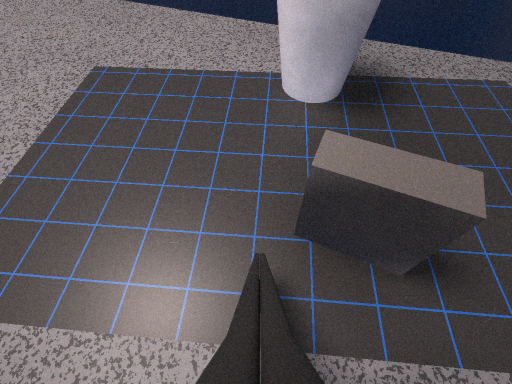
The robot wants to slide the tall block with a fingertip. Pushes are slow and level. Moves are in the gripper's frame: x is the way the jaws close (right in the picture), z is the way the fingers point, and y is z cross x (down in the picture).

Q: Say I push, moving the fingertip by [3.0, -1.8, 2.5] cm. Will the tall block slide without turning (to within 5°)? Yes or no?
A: No
